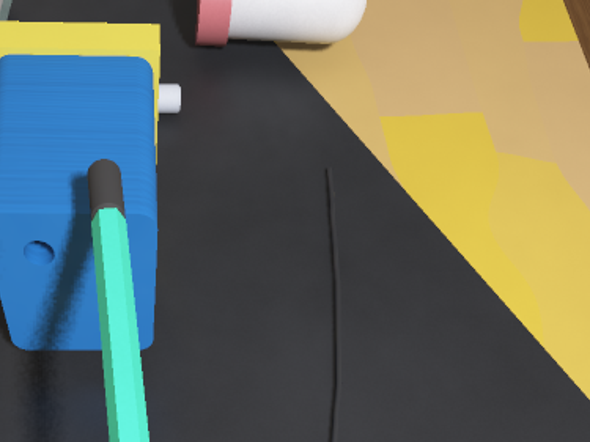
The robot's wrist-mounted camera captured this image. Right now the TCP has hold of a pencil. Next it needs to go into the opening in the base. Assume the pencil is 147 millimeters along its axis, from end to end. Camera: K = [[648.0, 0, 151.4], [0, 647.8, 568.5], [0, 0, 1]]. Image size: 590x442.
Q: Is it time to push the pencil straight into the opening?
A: Not yet. Tilt the pencil's rear end 4° left, pivoting on its leading end. Shift the pencil 14.8 mm left and 25.8 mm to the far side. Then slide it straight in.
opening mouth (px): (39, 253)
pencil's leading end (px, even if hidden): (103, 171)
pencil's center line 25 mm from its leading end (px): (112, 258)
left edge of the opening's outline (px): (23, 251)
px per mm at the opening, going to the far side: 3.0
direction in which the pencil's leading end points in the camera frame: [-0.09, -0.94, 0.33]
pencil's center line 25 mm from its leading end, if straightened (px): (103, 258)
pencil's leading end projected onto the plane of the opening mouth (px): (103, 170)
